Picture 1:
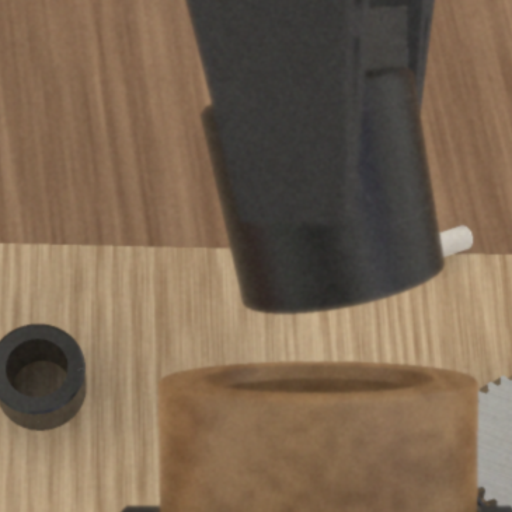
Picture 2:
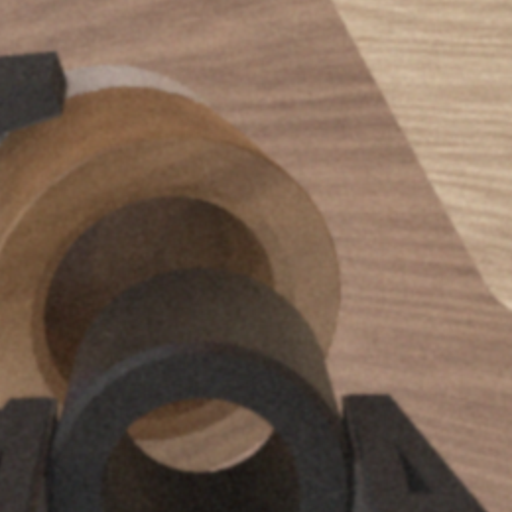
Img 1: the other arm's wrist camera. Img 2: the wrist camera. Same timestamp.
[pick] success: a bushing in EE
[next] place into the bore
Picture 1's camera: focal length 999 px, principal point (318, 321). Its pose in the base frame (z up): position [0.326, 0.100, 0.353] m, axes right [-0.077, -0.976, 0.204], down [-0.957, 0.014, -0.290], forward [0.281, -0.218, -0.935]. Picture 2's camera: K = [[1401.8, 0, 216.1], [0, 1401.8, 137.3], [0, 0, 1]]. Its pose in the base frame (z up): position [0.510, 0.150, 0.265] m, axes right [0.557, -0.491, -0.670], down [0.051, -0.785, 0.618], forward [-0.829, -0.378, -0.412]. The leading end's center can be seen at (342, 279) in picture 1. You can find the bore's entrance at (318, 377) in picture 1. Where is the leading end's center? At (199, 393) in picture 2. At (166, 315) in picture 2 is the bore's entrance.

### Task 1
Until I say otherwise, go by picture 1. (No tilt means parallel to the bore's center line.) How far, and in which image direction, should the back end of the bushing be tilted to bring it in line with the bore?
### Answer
11° to the right
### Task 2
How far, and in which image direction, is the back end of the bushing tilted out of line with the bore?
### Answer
11° to the left
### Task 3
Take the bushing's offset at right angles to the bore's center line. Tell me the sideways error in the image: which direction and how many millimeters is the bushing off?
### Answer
Right, 4 mm
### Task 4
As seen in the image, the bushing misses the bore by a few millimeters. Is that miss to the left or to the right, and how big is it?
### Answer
To the right, 4 mm
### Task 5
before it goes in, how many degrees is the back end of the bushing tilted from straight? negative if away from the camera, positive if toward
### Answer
+13°
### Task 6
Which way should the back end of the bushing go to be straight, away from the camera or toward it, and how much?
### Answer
Away from the camera, 13 degrees.
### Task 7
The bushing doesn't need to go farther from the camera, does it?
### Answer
Yes, it does.
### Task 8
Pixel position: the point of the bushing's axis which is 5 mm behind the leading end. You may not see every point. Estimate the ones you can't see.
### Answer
(336, 247)
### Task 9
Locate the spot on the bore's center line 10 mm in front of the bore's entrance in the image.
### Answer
(318, 311)
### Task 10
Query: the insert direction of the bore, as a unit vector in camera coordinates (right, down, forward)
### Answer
[0.00, 1.00, 0.07]
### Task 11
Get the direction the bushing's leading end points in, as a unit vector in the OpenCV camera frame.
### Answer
[0.19, 0.94, 0.28]
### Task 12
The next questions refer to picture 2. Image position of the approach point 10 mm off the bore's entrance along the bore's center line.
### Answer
(187, 347)
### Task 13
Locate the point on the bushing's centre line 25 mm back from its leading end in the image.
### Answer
(200, 479)
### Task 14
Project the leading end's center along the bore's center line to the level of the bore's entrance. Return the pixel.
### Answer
(168, 342)
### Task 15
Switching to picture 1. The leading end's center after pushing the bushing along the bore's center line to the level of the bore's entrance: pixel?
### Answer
(342, 378)
